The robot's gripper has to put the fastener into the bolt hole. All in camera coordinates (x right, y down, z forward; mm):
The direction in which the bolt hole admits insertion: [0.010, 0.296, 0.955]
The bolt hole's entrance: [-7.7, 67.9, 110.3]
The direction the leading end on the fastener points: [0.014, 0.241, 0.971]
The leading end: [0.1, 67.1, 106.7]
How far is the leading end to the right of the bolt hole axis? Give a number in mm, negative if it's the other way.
+8
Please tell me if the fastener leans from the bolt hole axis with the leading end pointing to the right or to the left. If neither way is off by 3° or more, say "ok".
ok
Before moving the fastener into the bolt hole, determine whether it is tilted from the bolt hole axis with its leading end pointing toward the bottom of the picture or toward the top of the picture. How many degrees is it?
up, 3°
